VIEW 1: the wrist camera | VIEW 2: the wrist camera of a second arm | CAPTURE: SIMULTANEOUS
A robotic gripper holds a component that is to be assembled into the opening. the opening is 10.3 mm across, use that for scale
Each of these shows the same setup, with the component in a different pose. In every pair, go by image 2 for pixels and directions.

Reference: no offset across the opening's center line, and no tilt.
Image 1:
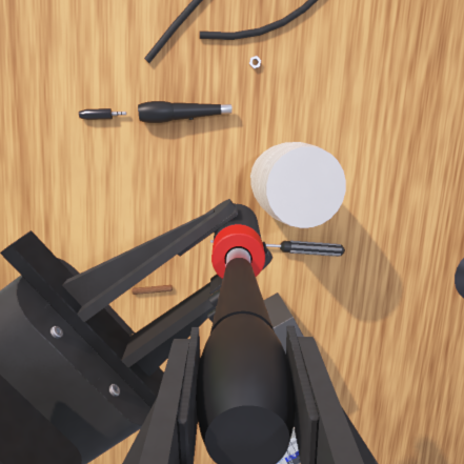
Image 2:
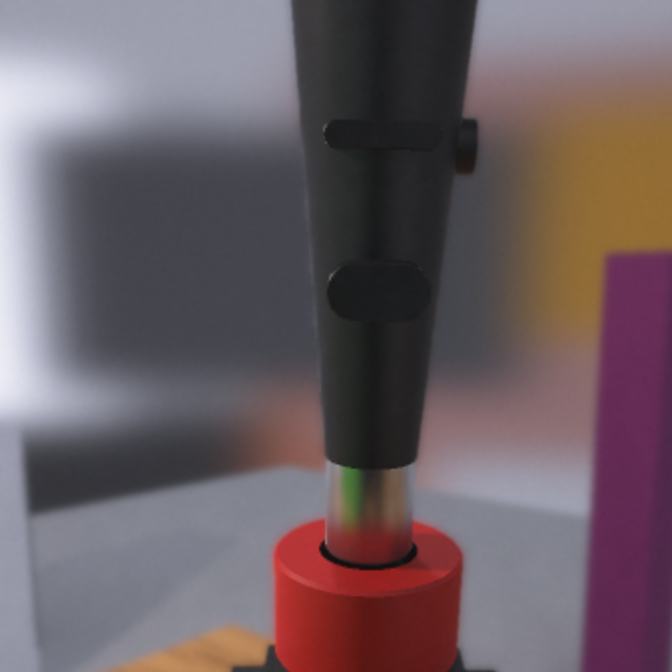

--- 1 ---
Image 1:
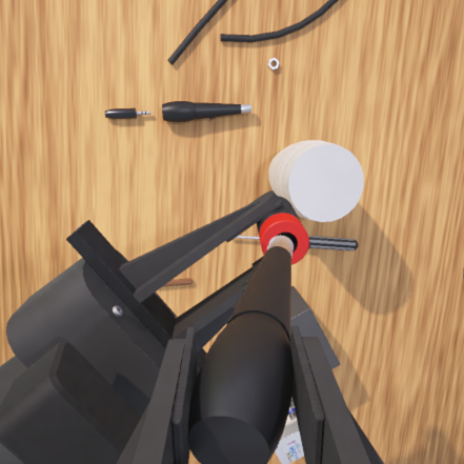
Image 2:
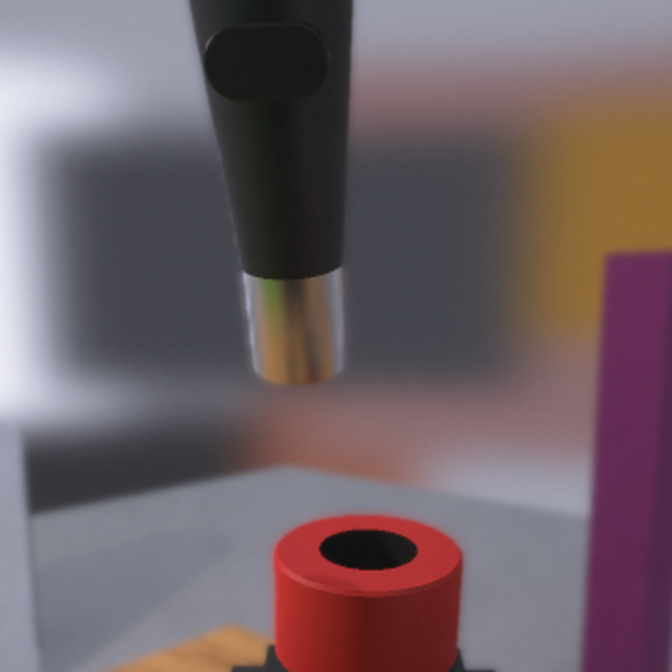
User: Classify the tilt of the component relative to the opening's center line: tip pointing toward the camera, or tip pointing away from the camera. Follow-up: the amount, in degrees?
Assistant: Away, 13°
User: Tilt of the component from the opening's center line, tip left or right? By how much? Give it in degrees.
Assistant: Right, 3°
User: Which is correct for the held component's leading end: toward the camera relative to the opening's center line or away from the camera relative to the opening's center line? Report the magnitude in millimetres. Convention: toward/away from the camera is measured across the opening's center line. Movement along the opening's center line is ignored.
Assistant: 0 mm
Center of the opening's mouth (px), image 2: [368, 548]
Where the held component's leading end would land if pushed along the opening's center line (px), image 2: [300, 546]

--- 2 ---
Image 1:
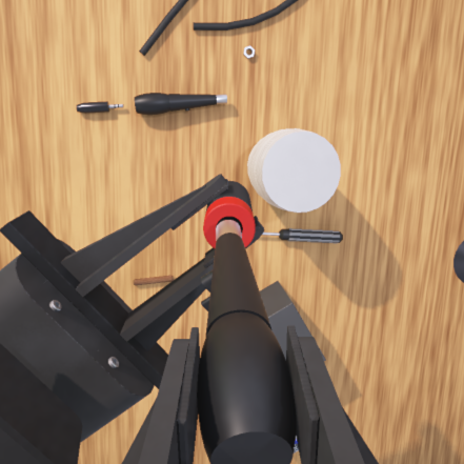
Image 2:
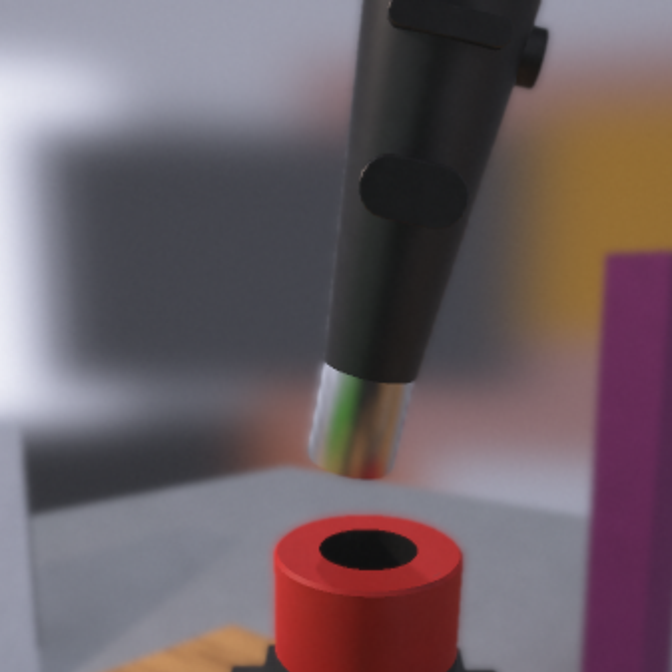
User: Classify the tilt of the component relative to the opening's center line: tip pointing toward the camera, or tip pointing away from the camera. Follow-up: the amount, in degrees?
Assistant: Away, 4°
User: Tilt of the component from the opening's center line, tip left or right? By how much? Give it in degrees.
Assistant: Left, 10°
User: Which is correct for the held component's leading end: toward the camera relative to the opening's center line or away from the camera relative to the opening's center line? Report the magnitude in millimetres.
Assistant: Away, 1 mm
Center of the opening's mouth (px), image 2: [368, 548]
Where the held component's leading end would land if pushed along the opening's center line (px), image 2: [348, 543]
